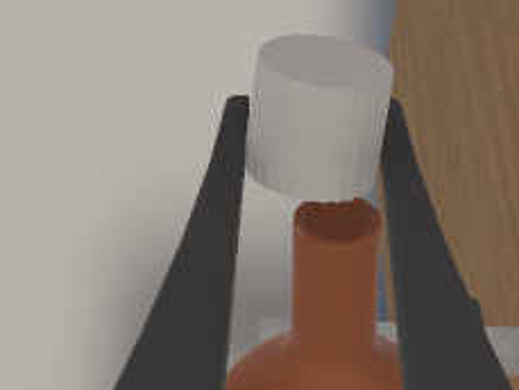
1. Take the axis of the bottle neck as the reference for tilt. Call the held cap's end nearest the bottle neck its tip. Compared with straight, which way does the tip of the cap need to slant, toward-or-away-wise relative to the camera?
Away from the camera
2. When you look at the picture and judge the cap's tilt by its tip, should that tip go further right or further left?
The tip should go further right.
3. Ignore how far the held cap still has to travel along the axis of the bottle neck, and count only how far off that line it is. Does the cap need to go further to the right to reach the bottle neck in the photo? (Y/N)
Y
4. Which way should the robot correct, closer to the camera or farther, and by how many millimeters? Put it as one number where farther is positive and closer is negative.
-1 mm
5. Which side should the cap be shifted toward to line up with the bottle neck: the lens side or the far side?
the lens side
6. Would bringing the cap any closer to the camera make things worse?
No
